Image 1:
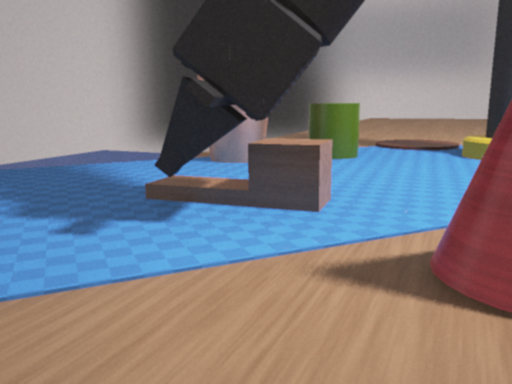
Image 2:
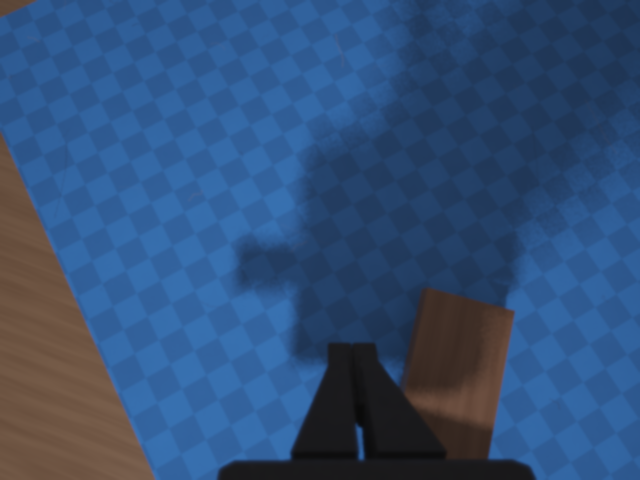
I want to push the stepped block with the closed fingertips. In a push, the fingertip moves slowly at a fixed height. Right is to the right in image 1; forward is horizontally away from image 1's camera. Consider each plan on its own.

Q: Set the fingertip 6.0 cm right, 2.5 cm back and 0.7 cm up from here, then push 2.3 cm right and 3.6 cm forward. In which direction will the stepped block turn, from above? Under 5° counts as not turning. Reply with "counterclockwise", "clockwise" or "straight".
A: counterclockwise

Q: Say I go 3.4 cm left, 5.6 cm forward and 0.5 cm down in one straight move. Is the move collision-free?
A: Yes

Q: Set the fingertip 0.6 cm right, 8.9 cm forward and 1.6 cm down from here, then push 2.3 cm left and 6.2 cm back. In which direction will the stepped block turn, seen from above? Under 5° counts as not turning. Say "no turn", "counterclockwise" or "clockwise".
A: counterclockwise

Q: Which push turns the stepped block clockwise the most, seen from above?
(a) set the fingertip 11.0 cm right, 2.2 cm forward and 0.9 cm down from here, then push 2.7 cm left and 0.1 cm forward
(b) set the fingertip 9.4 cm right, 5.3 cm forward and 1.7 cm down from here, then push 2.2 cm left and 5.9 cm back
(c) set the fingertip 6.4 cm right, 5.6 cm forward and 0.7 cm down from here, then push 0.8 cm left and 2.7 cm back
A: (b)

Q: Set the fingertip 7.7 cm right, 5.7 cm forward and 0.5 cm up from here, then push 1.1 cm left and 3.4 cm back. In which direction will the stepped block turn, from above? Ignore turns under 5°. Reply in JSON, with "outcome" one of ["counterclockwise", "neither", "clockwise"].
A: {"outcome": "clockwise"}

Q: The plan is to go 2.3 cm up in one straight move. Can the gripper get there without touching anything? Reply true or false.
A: true

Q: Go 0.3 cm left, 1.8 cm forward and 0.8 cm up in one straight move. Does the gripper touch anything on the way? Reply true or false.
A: false
